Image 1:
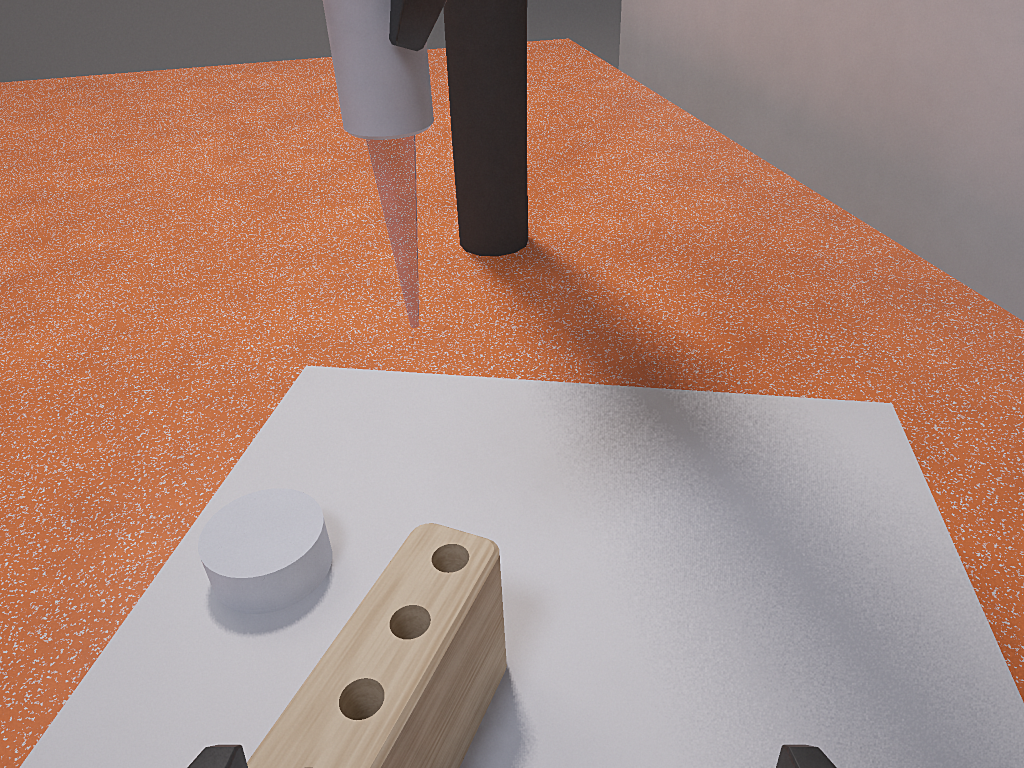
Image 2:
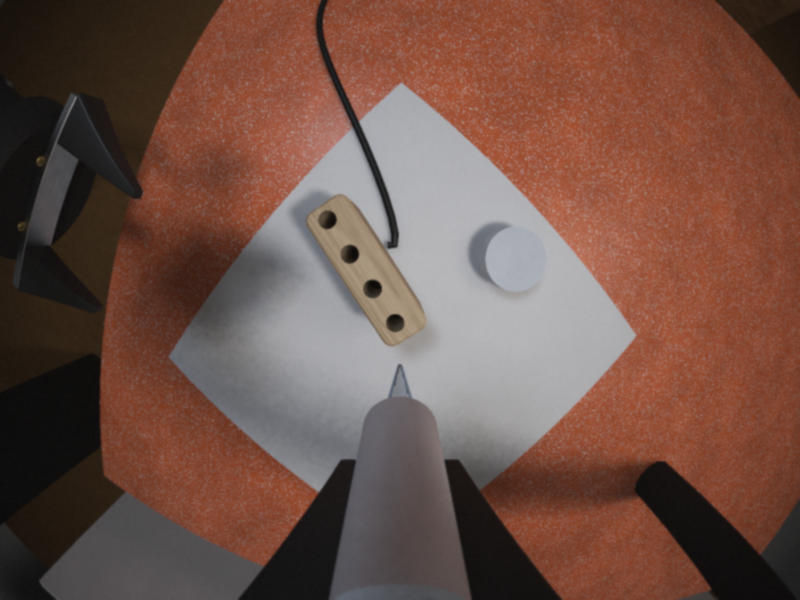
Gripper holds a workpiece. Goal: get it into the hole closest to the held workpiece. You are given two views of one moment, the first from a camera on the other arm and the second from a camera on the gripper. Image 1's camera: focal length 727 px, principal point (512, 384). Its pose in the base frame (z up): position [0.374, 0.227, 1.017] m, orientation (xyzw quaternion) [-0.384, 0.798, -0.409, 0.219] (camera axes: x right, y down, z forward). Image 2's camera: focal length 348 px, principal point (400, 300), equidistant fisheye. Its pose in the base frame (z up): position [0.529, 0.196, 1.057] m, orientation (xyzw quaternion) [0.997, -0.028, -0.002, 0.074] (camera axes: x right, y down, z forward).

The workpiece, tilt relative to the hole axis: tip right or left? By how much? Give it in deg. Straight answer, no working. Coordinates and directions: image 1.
0 degrees

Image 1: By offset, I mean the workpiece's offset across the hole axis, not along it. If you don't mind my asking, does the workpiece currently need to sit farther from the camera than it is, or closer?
closer
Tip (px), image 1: (414, 325)
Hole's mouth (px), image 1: (450, 557)
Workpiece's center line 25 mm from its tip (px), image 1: (403, 238)
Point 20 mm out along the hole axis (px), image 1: (445, 515)
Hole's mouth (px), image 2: (395, 323)
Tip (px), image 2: (400, 366)
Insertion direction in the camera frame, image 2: [0.00, -0.15, 0.99]
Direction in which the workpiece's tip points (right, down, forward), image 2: [0.00, -0.15, 0.99]
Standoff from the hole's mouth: 88.6 mm
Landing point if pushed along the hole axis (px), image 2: (400, 322)
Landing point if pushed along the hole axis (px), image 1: (443, 553)
